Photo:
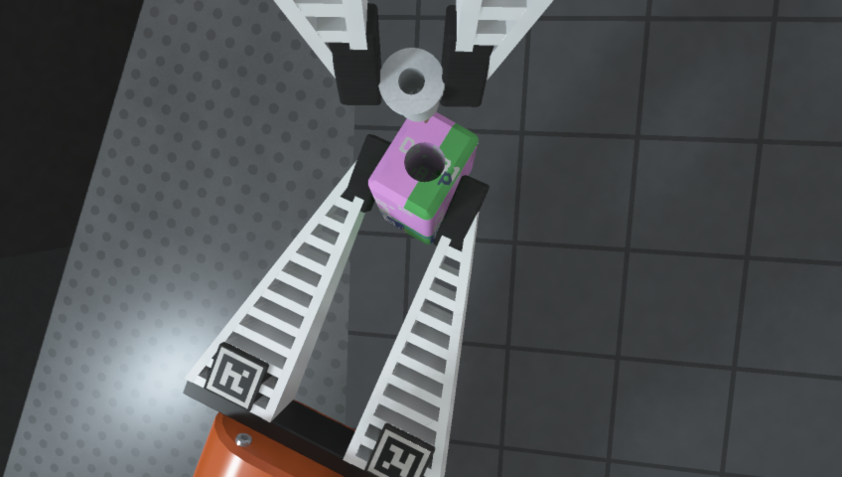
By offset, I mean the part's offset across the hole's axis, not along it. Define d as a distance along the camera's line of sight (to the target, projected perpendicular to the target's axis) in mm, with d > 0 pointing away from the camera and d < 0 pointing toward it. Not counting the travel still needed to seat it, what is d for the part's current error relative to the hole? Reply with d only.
6.0

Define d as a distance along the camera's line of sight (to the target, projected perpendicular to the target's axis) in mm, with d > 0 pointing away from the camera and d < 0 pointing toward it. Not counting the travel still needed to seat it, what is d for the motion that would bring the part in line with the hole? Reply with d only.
-6.0

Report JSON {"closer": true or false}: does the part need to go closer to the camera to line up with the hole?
{"closer": true}

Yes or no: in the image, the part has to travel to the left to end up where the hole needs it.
No

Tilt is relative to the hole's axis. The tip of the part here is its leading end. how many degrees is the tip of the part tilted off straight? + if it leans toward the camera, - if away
-11°

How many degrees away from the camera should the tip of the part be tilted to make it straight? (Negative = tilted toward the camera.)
-11°

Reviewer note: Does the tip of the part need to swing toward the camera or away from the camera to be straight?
The tip needs to swing 11° toward the camera.

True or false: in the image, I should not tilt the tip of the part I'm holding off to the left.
False
